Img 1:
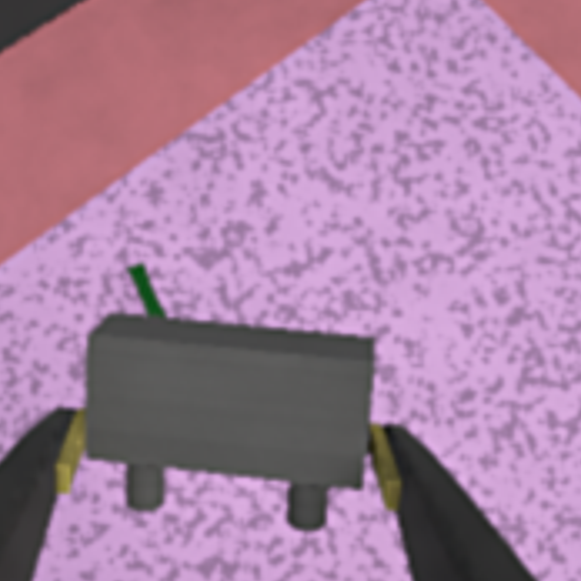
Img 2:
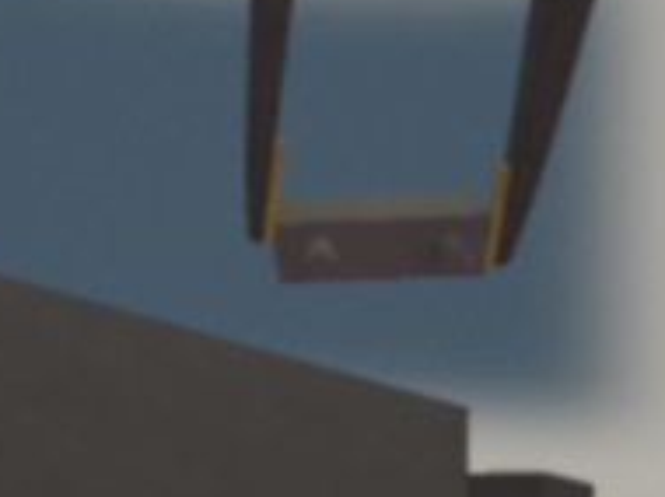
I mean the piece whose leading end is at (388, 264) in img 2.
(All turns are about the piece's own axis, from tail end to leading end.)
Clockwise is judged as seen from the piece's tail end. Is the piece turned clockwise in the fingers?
Yes
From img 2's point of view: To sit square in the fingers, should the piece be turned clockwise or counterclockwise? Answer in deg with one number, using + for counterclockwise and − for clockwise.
-8
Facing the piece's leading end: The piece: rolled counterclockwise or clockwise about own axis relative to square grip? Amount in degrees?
8° counterclockwise
